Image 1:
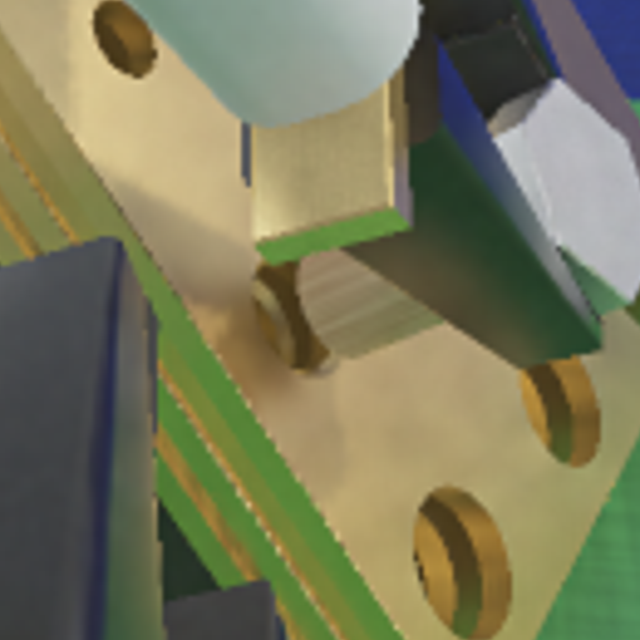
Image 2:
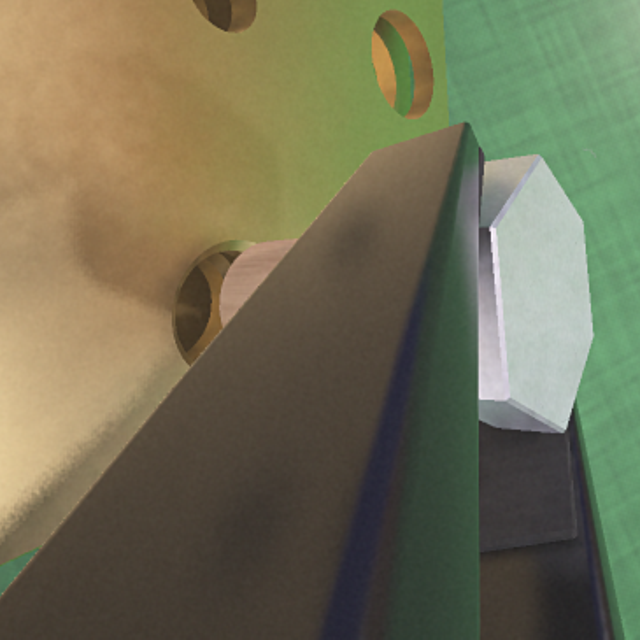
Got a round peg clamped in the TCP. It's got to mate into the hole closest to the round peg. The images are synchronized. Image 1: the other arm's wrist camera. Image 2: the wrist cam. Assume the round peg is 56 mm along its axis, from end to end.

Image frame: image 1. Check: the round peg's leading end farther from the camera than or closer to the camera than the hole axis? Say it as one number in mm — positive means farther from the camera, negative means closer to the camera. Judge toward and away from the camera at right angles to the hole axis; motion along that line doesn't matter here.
+1.9
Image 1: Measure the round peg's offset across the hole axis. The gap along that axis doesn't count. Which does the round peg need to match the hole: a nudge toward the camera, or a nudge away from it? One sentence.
It needs a nudge toward the camera.
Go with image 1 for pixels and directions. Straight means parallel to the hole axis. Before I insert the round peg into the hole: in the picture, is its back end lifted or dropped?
Lifted
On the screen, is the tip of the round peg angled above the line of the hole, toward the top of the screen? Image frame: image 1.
No
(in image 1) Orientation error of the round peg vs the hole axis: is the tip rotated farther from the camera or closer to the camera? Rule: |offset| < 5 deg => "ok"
ok
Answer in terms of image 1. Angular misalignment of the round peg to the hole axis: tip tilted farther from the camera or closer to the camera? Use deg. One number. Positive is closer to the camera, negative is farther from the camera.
+1
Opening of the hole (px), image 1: (301, 311)
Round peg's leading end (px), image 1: (337, 302)
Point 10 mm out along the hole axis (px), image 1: (340, 295)
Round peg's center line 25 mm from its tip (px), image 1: (443, 255)
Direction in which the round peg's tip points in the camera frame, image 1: [-0.67, 0.32, 0.67]
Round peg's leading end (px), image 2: (272, 300)
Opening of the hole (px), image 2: (237, 309)
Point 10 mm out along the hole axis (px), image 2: (276, 309)
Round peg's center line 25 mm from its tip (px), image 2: (378, 297)
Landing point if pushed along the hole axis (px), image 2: (244, 300)
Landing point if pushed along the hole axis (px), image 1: (309, 314)
